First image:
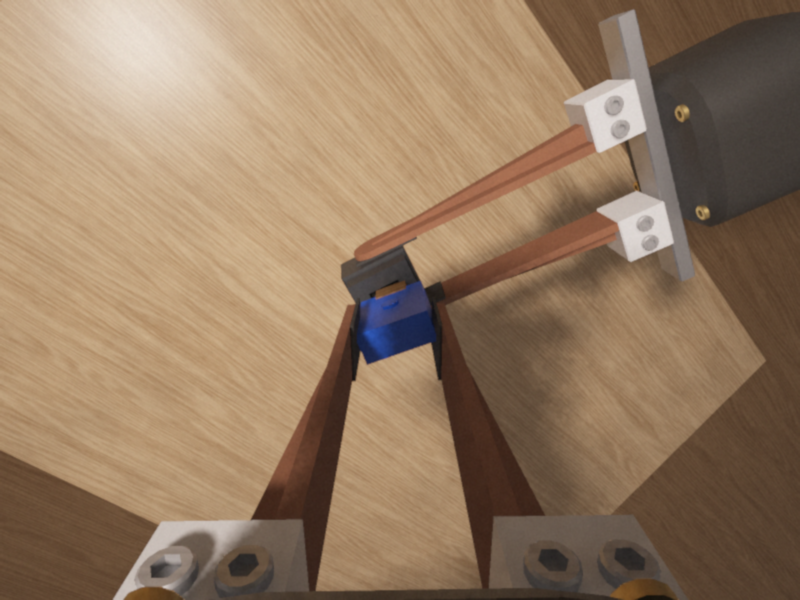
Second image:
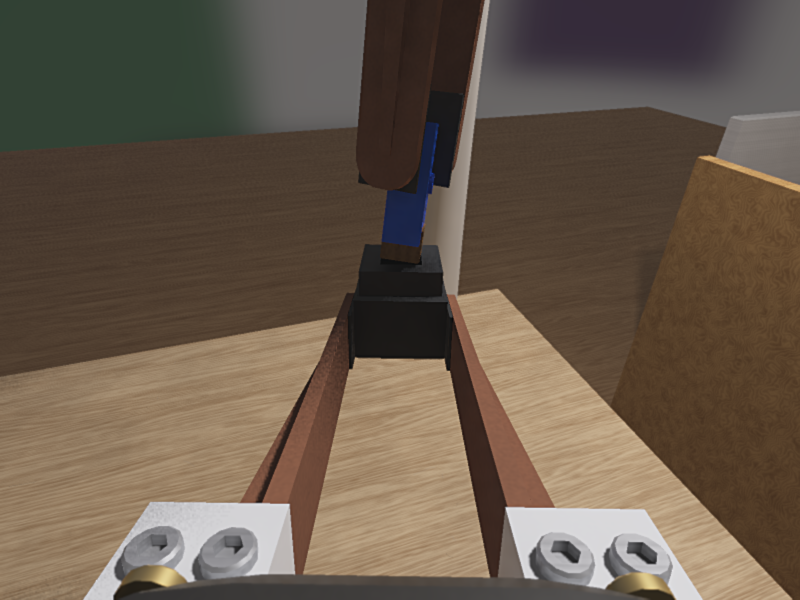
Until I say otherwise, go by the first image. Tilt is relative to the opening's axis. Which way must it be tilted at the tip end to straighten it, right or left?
left
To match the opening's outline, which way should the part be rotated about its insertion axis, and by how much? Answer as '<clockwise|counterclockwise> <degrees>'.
counterclockwise 6
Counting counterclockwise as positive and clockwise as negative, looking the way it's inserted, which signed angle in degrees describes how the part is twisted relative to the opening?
-6°
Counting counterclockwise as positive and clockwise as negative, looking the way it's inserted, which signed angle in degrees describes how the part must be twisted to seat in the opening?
6°
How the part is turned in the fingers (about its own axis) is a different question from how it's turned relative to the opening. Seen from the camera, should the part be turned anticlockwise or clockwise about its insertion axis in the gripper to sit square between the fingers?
Clockwise
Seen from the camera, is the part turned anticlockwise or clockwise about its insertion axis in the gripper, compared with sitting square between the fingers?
Anticlockwise
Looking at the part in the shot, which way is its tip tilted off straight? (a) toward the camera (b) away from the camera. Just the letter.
b
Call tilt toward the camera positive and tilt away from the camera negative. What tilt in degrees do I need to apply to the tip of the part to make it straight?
+6°
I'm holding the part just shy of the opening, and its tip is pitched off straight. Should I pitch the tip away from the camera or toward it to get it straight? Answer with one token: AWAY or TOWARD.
TOWARD
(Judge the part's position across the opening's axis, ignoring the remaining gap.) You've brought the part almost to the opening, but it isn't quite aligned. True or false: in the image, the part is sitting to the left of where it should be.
False
